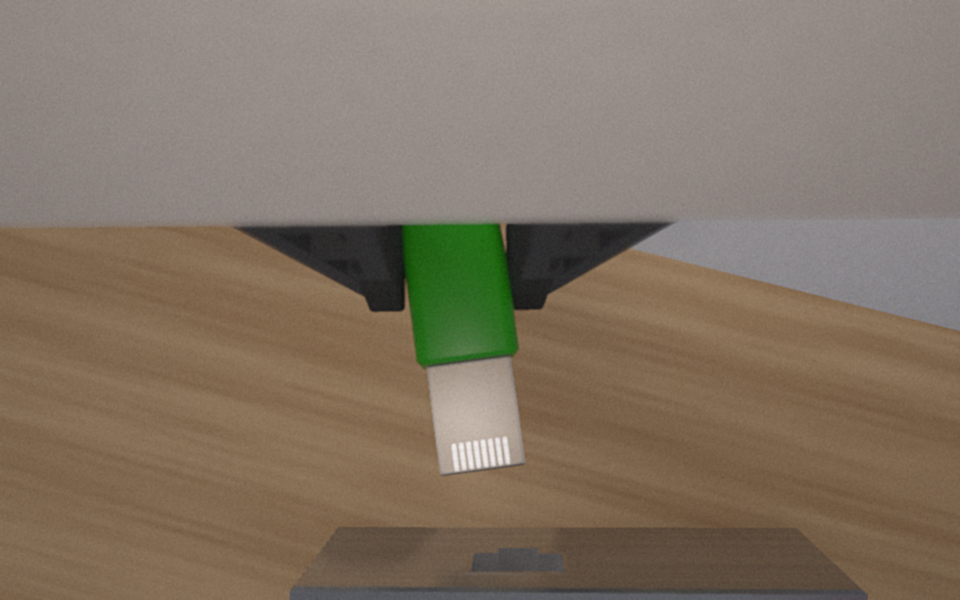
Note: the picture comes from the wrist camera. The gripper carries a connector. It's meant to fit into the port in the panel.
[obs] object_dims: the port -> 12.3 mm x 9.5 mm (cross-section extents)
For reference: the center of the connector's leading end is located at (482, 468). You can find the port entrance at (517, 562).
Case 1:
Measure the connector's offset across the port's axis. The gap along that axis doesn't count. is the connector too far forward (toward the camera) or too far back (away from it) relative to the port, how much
too far back, 2 mm
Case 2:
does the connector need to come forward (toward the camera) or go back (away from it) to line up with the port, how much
forward, 2 mm
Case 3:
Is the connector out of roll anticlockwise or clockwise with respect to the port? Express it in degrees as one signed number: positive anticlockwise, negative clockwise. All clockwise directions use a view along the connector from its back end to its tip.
5.0
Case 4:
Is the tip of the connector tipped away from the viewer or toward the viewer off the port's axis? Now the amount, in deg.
toward, 8.8°
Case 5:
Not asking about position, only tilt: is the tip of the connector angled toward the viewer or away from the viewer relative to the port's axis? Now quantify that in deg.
toward, 8.8°
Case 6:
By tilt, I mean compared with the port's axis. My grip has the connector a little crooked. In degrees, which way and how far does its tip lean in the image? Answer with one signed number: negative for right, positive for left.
-7.0°
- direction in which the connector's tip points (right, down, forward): [0.13, 0.98, -0.14]
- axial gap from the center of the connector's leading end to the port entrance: 12 mm
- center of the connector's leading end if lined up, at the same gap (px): (516, 472)
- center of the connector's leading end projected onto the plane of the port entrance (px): (484, 557)
